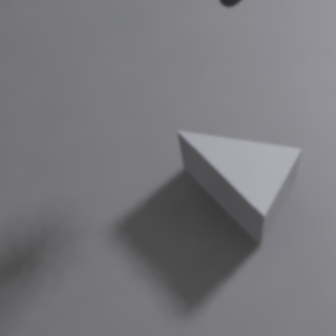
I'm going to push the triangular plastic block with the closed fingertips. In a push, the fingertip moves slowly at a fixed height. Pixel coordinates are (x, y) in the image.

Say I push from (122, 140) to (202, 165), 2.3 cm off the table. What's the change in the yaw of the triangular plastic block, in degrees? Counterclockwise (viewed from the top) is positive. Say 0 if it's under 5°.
-21
